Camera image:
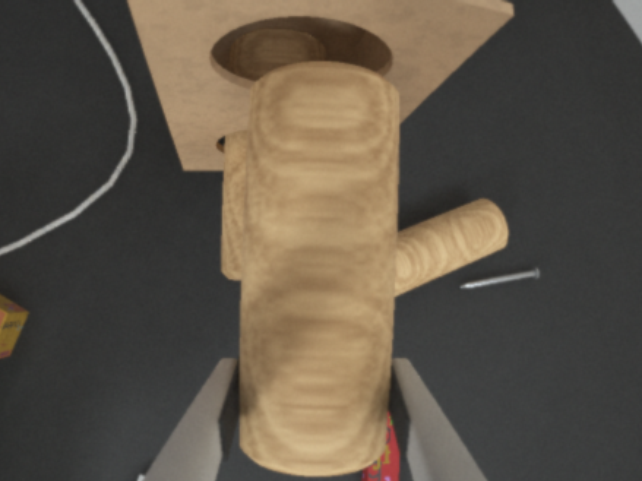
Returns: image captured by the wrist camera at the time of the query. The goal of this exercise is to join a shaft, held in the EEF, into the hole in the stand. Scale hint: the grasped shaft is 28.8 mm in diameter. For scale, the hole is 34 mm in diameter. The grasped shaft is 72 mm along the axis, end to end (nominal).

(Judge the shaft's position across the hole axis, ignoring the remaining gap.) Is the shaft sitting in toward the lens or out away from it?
out
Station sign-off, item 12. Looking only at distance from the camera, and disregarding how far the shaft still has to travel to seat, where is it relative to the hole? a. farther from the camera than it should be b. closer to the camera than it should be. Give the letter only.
a
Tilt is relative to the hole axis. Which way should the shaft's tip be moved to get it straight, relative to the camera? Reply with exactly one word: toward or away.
away
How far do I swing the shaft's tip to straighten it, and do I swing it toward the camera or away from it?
3°, away from the camera
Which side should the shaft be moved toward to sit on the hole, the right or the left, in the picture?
left
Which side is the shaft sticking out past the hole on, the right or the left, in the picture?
right
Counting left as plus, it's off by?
-4.6 mm
